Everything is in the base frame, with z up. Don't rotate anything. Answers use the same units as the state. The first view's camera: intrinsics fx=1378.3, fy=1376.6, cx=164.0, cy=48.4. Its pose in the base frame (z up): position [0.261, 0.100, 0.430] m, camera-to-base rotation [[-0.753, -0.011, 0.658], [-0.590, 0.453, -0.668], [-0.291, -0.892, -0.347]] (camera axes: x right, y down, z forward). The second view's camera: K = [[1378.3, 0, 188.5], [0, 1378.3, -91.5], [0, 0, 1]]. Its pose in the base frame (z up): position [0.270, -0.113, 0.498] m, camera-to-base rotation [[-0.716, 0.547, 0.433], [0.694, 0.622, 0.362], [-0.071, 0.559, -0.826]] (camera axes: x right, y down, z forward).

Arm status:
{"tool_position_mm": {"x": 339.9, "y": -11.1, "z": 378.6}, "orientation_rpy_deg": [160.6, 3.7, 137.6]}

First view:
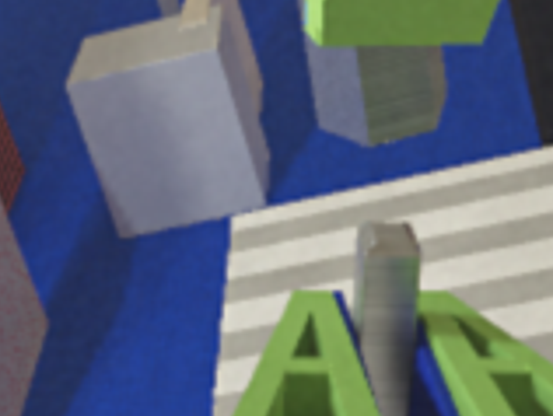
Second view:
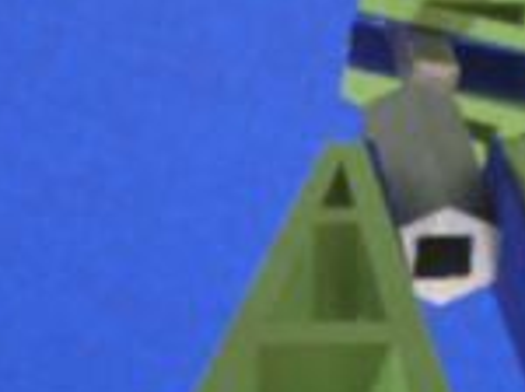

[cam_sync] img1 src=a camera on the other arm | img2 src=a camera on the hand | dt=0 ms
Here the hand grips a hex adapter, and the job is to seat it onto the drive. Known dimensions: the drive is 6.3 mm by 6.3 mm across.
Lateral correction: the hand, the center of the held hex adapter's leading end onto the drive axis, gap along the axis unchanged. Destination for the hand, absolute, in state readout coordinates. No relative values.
{"x": 336.4, "y": -7.5, "z": 378.4}
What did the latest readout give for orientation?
[160.6, 3.7, 137.6]
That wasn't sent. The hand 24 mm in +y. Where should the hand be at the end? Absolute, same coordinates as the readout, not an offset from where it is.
{"x": 339.9, "y": 12.9, "z": 378.6}
